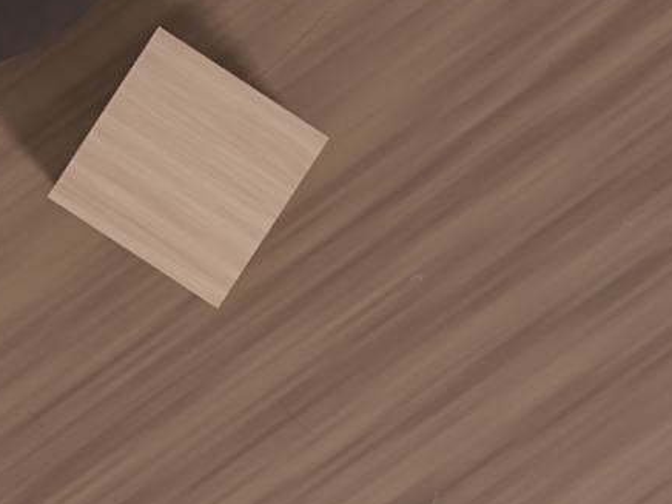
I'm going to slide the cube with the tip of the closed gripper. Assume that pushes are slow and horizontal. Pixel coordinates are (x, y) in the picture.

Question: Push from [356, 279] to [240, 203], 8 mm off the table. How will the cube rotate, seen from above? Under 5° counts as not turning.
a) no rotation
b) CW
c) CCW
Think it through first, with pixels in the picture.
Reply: In the picture, it goes mostly left.
The center of mass is at [187, 168].
The push's line passes through the center of mass.
Pushing left, through the center of mass, slides it with almost no turn.
Answer: a
